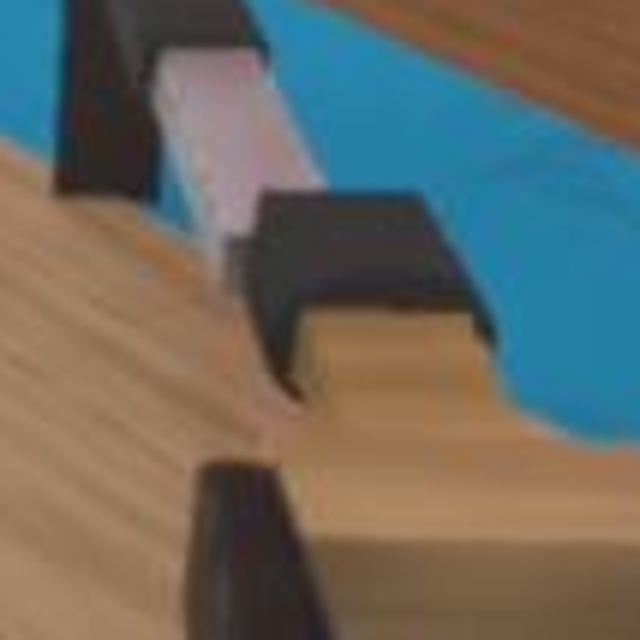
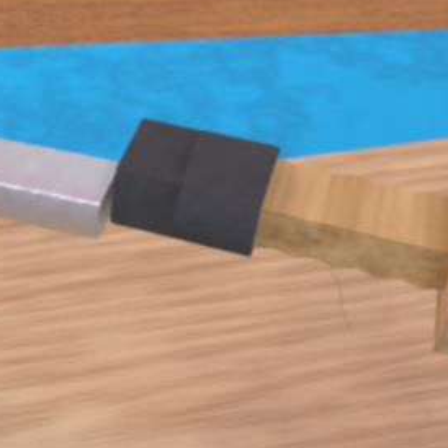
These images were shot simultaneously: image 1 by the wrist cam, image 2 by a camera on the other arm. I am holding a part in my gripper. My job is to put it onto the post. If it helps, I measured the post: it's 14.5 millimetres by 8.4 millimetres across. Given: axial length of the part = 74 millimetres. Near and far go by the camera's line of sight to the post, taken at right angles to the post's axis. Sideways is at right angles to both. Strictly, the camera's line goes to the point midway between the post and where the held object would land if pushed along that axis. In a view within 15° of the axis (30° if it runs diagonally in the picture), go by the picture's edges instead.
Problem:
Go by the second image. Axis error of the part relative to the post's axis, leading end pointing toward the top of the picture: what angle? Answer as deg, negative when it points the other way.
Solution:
1.8
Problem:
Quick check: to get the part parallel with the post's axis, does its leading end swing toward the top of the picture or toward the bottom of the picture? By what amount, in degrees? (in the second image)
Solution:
down, 1.8°
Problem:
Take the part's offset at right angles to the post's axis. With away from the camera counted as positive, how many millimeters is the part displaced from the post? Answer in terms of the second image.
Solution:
1.2 mm
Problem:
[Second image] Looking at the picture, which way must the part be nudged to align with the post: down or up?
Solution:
Down
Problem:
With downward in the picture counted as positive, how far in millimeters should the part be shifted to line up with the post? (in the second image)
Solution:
+6.2 mm
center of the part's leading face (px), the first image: (332, 237)
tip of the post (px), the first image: (285, 265)
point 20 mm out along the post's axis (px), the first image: (317, 343)
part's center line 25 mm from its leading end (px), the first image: (378, 343)
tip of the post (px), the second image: (110, 200)
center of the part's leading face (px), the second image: (126, 169)
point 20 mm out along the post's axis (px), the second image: (217, 222)
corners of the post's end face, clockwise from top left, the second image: (122, 160), (119, 197), (97, 241), (99, 204)
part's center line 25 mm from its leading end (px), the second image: (261, 200)
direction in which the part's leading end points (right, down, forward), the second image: [-0.94, -0.25, 0.25]
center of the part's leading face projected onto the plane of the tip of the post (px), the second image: (118, 167)
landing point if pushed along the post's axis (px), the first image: (329, 232)
